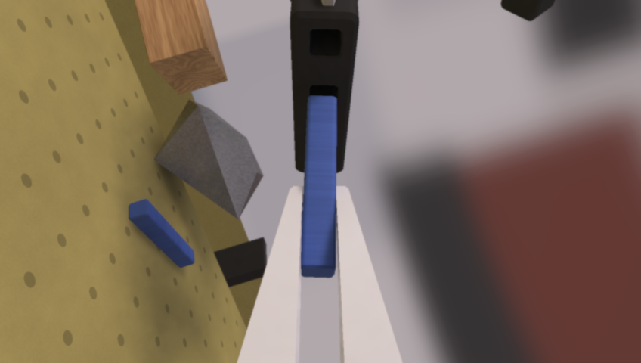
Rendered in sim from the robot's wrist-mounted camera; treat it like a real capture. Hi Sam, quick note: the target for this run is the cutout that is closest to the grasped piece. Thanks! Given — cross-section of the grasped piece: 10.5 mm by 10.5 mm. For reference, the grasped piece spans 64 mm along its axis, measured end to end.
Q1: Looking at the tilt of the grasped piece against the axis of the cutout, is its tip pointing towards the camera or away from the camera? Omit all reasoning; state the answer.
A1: towards
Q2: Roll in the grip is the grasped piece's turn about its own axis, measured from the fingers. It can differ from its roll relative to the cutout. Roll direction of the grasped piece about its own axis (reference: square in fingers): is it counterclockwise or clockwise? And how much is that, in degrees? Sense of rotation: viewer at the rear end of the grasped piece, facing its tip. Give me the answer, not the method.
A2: clockwise, 1.7°
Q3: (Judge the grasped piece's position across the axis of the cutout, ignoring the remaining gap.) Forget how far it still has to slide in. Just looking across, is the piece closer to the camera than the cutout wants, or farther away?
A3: closer
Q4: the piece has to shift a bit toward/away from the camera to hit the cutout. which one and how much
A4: away, 4 mm
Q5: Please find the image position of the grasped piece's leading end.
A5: (321, 103)
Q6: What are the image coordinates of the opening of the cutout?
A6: (323, 96)
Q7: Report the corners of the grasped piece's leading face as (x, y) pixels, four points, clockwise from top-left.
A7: (309, 95), (334, 96), (333, 111), (309, 110)
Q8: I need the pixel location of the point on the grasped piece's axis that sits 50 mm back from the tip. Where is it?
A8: (318, 230)
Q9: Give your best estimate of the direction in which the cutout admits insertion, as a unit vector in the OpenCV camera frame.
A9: [0.01, -0.81, 0.59]
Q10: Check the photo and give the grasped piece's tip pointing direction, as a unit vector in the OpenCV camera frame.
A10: [0.02, -0.88, 0.48]
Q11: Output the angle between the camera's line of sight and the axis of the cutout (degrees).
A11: 43.1°
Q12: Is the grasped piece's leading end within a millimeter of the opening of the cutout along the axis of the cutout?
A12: no
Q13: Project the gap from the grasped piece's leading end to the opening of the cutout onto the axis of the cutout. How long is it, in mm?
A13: 8 mm
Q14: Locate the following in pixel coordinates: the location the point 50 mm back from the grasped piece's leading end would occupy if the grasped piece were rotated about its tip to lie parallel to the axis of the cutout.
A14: (320, 221)
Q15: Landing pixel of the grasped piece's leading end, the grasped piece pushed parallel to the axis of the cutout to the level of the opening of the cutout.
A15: (322, 88)
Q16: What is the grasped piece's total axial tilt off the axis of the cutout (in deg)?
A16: 7.6°
